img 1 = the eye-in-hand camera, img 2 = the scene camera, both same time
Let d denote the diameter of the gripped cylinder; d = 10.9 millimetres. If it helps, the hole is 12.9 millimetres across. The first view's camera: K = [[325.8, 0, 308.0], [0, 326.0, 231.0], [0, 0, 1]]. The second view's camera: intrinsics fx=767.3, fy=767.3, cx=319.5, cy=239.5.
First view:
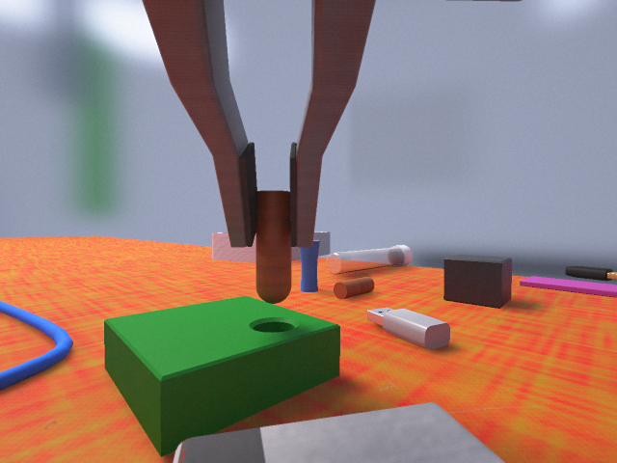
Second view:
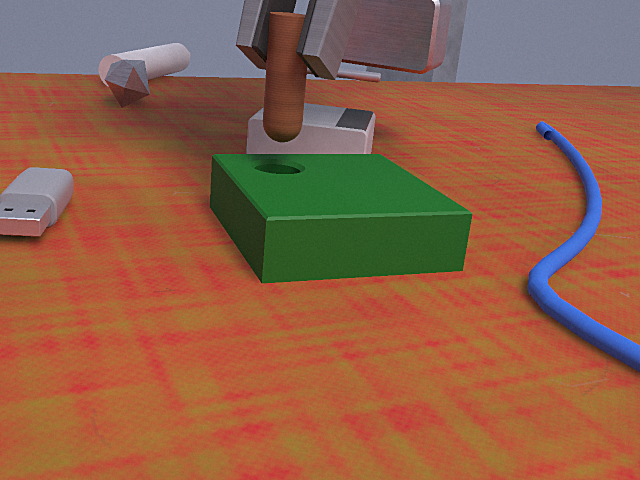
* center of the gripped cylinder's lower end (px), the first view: [273, 302]
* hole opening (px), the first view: [274, 324]
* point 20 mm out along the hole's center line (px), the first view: [274, 259]
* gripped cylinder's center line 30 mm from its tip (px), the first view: [273, 204]
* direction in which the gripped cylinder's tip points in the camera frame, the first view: [0.00, 1.00, 0.02]
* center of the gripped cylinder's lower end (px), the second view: [281, 141]
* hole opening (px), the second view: [277, 166]
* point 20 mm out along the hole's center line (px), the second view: [283, 94]
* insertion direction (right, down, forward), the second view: [-0.09, 0.93, 0.35]
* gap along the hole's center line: 6.9 mm
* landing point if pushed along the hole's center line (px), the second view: [279, 165]
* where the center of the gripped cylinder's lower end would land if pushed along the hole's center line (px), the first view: [273, 325]
